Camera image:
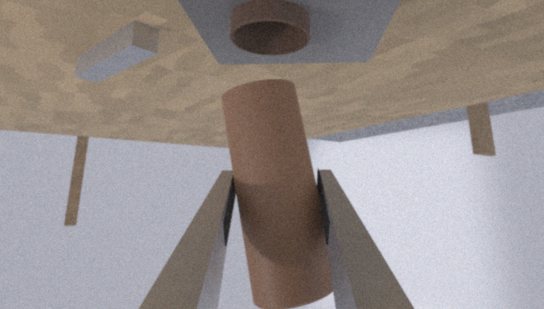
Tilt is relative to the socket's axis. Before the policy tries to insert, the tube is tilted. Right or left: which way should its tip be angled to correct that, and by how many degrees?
Right, 11 degrees
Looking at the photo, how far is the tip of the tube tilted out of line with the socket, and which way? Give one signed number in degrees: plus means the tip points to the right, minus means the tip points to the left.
-11°
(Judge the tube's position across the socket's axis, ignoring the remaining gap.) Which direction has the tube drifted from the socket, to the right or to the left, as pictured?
It has drifted to the left.
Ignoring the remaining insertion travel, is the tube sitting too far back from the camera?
Yes.
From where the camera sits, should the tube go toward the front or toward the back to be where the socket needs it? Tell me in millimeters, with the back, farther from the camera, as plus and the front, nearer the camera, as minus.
-4.3 mm
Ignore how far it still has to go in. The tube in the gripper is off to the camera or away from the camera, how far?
Away from the camera, 4.3 mm.
